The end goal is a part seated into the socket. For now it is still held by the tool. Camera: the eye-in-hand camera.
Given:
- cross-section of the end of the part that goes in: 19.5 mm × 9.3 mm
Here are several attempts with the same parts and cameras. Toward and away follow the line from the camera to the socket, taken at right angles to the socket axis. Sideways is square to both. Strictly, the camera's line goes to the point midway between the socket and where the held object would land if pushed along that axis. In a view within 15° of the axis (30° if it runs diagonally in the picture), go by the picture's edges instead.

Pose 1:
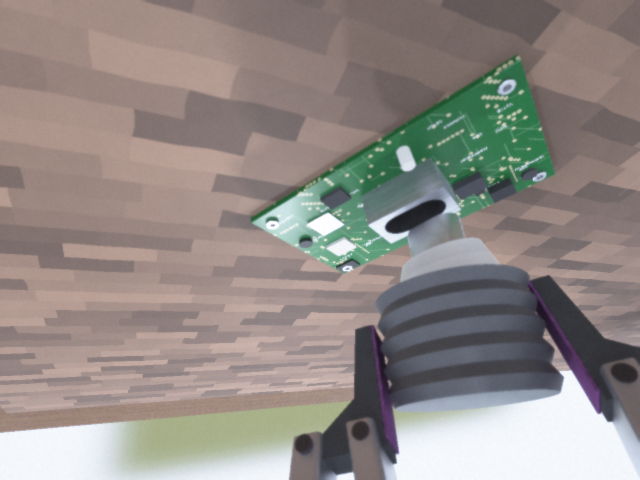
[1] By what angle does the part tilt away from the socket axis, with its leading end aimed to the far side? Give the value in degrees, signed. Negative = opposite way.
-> -1
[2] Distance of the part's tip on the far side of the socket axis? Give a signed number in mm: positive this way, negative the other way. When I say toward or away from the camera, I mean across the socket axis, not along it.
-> 2.9
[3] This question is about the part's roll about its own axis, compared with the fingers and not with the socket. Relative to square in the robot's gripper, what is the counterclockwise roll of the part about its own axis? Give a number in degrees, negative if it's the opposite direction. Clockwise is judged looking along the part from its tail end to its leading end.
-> 29
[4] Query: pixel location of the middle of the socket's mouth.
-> (414, 217)
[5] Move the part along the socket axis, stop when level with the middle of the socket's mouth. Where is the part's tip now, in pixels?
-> (429, 217)
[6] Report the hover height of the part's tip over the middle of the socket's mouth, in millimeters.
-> 3.8

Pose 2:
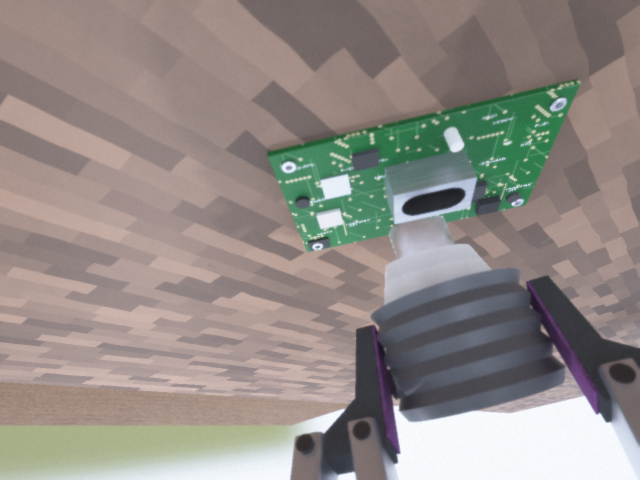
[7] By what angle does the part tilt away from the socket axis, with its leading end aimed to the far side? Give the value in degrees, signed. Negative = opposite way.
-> -11
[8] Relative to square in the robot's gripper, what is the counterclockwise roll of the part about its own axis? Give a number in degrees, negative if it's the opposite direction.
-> -23
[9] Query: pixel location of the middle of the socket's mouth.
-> (433, 202)
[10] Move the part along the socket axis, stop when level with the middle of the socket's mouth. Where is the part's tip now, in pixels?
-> (409, 205)
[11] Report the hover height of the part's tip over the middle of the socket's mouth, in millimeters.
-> 8.2

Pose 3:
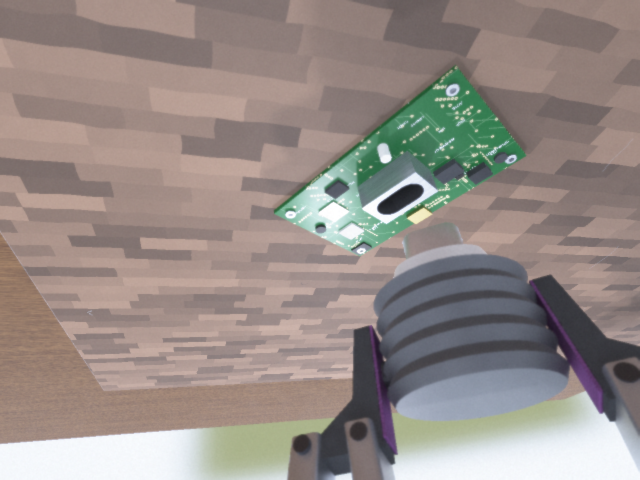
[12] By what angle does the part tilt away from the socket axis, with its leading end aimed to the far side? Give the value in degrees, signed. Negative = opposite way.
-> 5
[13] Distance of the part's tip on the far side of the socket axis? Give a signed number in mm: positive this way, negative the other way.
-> -13.1
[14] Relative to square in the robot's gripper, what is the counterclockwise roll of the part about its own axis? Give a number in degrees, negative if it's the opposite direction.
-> 0
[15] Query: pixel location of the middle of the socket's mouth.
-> (399, 199)
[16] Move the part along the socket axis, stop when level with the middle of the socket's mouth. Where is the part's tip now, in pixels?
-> (408, 175)
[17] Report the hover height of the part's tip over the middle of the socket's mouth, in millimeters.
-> 29.2

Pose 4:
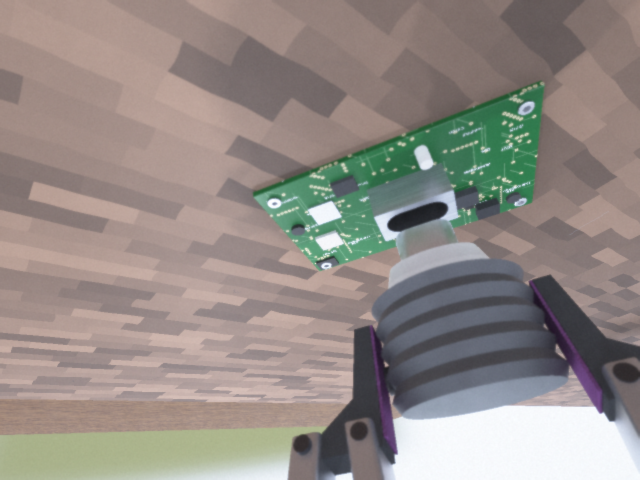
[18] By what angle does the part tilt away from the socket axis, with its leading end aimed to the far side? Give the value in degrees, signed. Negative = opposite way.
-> 0
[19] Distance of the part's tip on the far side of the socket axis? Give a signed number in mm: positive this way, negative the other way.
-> 0.0
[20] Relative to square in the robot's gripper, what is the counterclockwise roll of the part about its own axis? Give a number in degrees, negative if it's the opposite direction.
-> 0
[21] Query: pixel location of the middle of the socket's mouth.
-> (417, 217)
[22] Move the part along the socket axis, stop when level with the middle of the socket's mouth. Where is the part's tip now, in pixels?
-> (417, 217)
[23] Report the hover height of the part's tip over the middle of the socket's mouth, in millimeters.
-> 6.1

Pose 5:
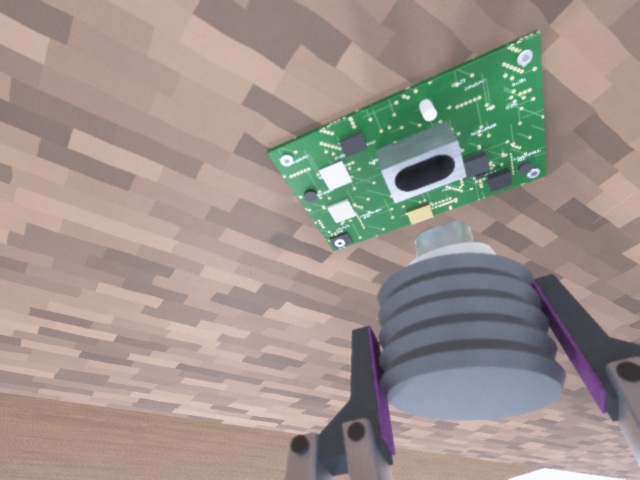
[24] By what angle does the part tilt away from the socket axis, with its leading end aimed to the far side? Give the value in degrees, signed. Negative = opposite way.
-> 0
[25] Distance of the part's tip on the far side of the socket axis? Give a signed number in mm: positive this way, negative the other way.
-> 12.4
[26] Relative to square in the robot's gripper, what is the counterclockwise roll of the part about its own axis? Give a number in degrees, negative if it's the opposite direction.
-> 14
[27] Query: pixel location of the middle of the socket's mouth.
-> (424, 173)
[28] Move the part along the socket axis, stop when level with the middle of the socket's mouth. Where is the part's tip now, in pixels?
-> (427, 198)
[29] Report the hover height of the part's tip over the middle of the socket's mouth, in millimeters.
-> 19.1

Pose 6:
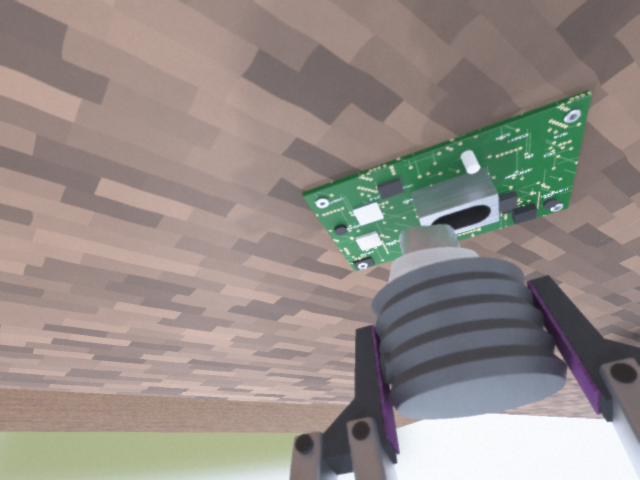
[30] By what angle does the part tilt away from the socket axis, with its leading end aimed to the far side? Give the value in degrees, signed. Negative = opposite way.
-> 2
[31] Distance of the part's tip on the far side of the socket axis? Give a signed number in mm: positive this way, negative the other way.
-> -9.2
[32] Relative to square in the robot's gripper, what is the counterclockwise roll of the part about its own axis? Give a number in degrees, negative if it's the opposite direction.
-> -23
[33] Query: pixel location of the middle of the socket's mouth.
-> (460, 219)
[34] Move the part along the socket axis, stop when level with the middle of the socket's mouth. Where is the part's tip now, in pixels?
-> (420, 218)
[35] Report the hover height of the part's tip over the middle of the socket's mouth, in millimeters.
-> 6.5

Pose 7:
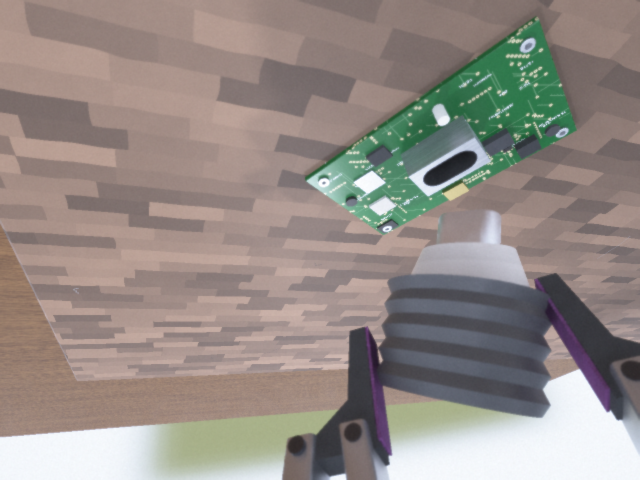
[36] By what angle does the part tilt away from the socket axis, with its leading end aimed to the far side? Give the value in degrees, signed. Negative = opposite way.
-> -7
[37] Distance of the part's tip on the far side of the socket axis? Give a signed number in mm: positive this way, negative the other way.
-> -13.0
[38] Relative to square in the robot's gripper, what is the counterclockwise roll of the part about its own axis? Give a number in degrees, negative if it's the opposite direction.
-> 20
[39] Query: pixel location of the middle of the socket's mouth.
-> (449, 169)
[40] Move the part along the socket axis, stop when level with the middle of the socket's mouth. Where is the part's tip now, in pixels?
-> (439, 149)
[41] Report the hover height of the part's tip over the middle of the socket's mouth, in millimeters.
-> 30.9

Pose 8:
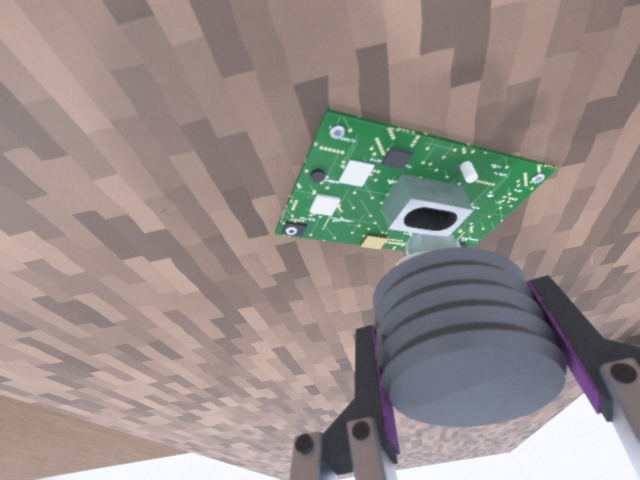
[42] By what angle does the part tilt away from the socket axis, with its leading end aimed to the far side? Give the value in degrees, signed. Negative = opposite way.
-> 13
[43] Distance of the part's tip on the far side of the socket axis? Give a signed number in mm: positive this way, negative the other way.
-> -1.9
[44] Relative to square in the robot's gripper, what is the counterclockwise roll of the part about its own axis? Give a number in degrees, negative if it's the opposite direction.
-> -29
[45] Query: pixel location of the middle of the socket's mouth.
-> (430, 219)
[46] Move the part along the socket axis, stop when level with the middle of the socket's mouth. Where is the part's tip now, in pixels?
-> (423, 219)
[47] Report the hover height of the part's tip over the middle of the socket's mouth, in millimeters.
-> 11.9
